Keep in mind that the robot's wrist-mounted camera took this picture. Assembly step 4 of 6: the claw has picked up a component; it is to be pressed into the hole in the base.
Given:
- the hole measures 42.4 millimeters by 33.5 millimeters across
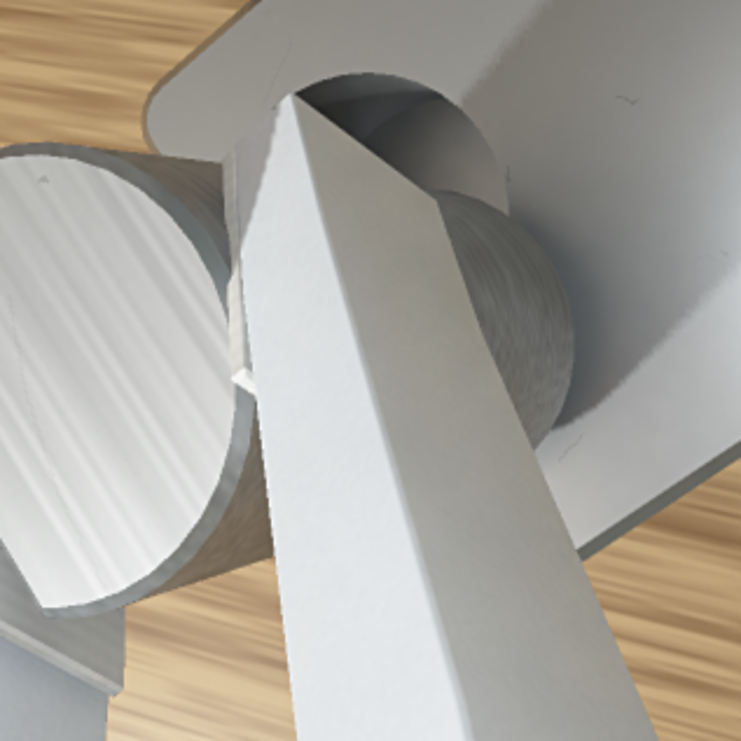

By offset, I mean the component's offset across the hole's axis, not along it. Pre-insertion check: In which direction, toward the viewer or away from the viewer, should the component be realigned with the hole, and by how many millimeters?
Away from the viewer, 12 mm
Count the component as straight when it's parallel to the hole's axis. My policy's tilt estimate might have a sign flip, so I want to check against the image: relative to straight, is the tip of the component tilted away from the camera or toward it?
The tip is tilted toward the camera.
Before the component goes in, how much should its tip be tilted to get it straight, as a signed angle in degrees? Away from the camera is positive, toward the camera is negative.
+3°
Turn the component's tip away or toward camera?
away
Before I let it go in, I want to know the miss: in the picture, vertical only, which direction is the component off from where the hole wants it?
Down
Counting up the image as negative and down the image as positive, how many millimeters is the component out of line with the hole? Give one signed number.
+17 mm
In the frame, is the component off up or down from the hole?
down
